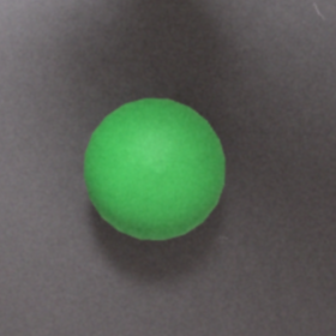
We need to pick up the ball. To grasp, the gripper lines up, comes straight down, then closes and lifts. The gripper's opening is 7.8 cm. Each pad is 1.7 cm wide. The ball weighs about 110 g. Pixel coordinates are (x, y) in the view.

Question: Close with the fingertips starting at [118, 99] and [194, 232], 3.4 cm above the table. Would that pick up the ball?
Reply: Yes
